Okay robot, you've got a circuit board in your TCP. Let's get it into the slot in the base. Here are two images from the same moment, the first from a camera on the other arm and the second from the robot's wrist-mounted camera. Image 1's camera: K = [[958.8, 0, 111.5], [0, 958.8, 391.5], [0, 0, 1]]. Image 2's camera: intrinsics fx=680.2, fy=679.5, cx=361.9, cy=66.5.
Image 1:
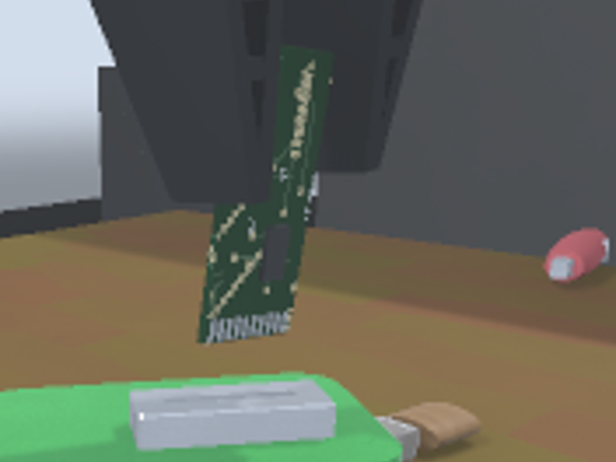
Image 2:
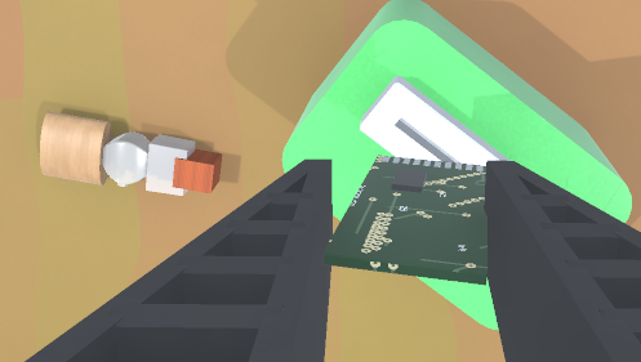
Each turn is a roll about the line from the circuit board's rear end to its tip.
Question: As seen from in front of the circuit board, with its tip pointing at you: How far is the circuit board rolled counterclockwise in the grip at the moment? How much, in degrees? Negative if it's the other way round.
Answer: +2
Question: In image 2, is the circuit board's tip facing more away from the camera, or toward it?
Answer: away
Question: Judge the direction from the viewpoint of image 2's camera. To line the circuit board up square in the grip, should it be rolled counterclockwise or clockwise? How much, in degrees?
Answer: counterclockwise, 2 deg
